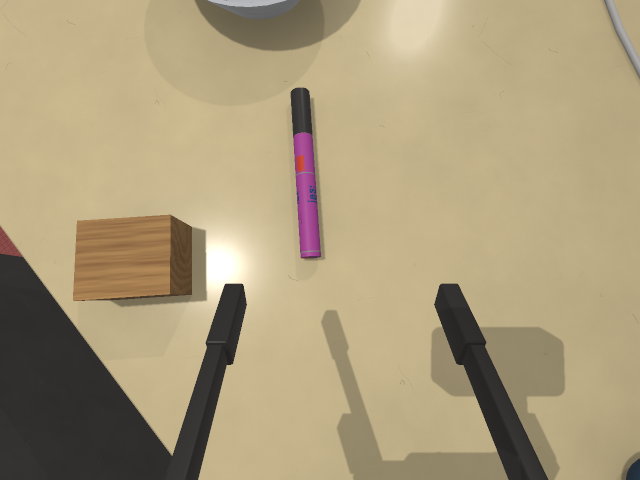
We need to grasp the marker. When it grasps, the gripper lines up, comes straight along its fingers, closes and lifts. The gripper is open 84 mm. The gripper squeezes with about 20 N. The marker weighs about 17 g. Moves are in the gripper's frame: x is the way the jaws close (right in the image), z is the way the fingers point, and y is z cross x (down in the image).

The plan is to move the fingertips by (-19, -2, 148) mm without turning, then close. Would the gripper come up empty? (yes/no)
yes

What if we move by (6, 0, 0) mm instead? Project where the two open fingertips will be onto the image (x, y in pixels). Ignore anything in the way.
(258, 294) and (449, 294)

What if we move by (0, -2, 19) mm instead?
(252, 263) and (425, 263)
